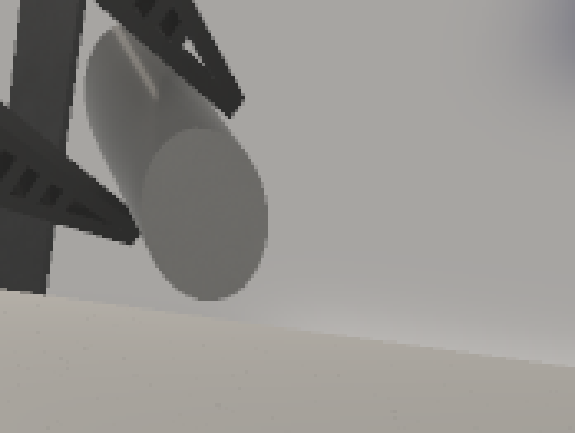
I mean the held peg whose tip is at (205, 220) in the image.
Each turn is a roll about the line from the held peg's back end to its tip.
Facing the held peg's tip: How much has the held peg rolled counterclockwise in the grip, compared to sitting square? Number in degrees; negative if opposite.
-22.9
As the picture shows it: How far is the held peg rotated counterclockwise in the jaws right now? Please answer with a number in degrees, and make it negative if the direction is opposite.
-22.9
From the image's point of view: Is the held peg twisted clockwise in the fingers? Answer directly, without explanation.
yes
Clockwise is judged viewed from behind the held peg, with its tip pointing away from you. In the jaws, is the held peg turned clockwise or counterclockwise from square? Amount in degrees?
22.9° counterclockwise
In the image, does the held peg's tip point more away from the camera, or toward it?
toward
